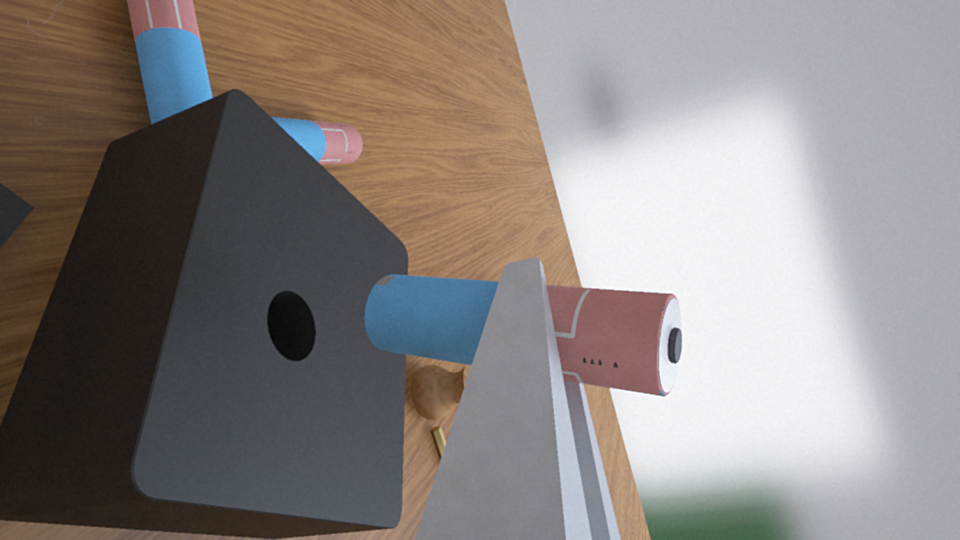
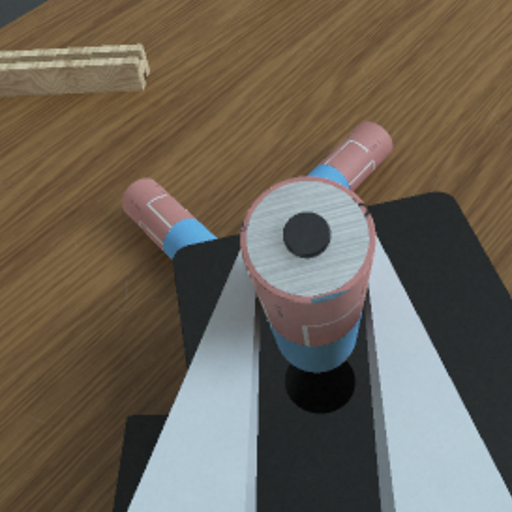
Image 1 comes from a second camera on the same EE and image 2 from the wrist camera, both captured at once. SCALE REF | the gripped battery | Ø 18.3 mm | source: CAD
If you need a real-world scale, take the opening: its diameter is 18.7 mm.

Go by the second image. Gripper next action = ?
Tilt the gripped battery's back end 20 degrees away from the camera, pivoting on its tip. Shift the gripped battery 3 mm away from the camera. Then guide it straight in.
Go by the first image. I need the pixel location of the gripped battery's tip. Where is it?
(390, 312)
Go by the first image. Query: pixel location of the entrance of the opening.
(292, 325)
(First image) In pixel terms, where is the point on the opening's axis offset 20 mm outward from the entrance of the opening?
(357, 309)
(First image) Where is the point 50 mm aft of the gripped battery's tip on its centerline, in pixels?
(590, 335)
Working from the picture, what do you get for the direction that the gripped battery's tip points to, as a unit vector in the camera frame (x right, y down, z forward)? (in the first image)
[-0.85, -0.05, 0.53]
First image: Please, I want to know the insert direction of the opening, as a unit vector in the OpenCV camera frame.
[-0.92, 0.23, 0.32]
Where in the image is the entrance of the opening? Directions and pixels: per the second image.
(319, 380)
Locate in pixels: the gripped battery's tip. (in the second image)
(315, 331)
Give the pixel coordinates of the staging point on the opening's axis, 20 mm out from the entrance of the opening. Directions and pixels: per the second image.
(317, 341)
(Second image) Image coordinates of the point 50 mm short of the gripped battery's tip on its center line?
(309, 268)
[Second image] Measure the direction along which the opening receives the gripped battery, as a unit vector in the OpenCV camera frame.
[0.12, 0.66, 0.74]
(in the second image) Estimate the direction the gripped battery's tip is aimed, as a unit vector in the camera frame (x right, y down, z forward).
[0.12, 0.36, 0.92]
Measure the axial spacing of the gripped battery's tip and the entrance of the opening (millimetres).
30 mm
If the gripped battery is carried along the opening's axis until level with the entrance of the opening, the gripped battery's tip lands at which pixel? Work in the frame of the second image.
(320, 392)
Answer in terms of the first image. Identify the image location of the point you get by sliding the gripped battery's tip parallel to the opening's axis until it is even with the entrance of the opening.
(289, 336)
